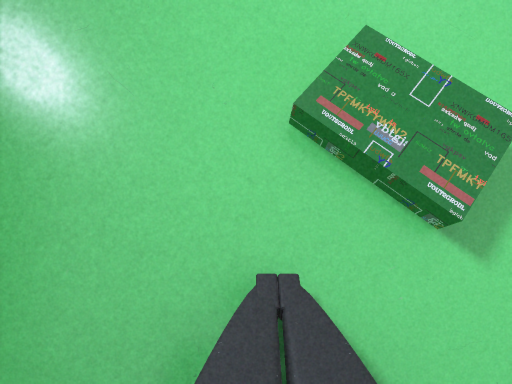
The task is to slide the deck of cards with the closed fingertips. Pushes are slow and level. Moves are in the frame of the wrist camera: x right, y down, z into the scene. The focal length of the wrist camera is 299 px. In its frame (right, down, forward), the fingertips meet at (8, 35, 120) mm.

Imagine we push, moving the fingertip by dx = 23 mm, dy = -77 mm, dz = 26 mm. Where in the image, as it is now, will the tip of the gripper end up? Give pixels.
(321, 106)

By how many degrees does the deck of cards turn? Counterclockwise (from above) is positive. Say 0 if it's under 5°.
-21
